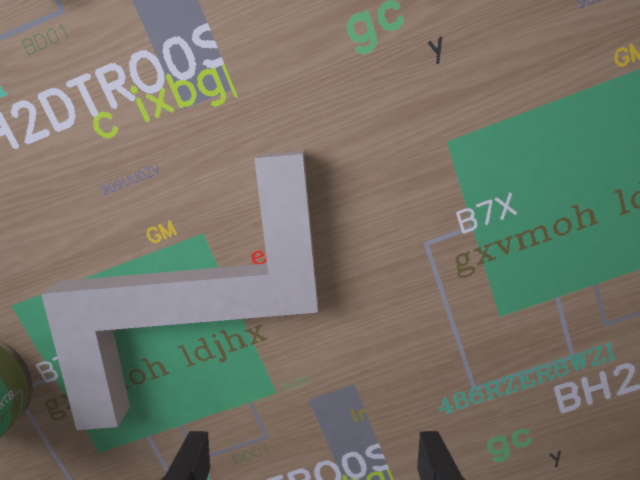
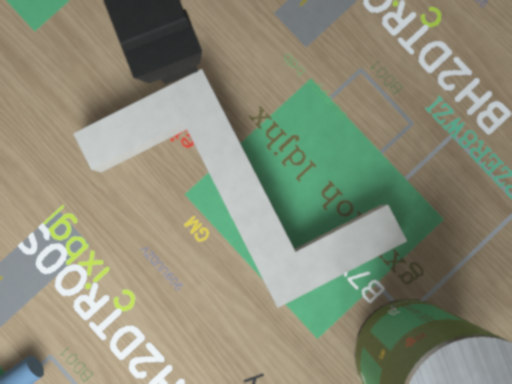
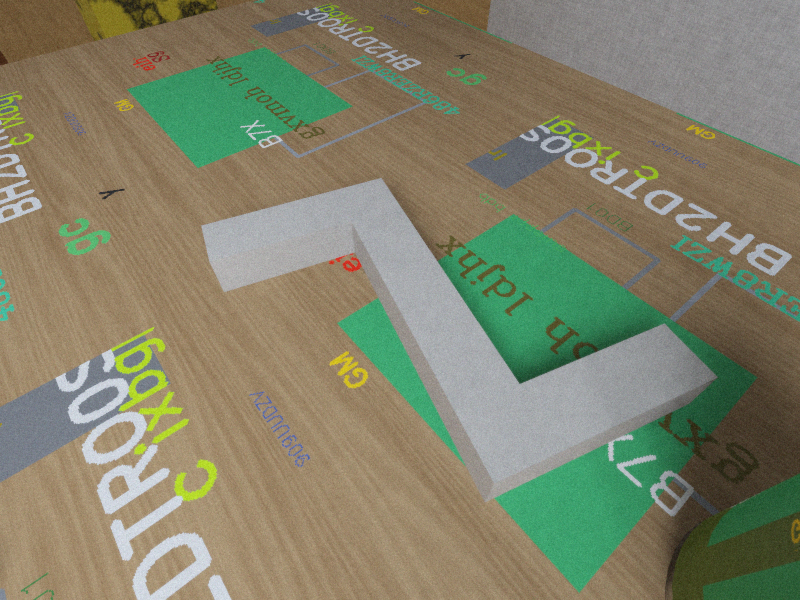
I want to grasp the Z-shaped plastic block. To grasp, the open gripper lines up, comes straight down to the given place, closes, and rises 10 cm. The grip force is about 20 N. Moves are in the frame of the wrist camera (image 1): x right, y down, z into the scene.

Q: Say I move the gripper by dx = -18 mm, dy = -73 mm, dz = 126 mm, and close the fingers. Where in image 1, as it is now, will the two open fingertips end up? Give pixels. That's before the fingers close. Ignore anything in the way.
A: (228, 229) and (343, 230)

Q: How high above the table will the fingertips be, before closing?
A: 8 mm

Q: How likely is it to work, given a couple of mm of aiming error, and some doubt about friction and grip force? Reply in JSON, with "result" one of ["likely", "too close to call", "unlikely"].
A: {"result": "likely"}
